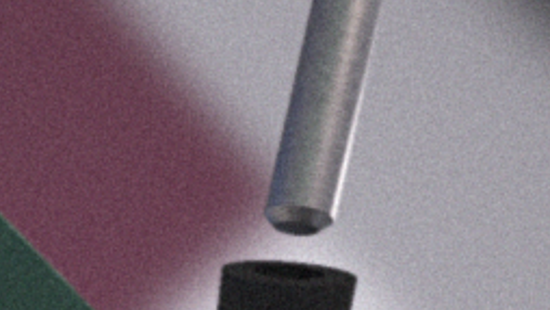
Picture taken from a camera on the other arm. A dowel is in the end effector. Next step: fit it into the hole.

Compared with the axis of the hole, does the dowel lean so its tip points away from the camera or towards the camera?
Towards
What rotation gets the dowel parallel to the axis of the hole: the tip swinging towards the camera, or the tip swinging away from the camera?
Away
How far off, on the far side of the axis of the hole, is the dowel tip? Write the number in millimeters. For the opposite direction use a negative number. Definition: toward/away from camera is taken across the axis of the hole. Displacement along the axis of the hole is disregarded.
1
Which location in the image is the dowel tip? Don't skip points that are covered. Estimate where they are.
[295, 228]
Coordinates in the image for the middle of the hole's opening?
[287, 271]
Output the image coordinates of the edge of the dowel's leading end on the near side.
[297, 221]
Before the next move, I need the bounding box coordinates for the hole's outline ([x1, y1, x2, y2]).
[252, 265, 324, 279]
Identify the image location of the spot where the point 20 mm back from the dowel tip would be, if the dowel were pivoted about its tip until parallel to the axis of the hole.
[322, 59]
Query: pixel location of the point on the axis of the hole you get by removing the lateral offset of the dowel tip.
[294, 230]
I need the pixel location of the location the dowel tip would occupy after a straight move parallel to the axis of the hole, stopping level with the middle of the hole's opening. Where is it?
[289, 270]
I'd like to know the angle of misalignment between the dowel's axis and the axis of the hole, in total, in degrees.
26
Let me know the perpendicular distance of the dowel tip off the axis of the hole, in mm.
1
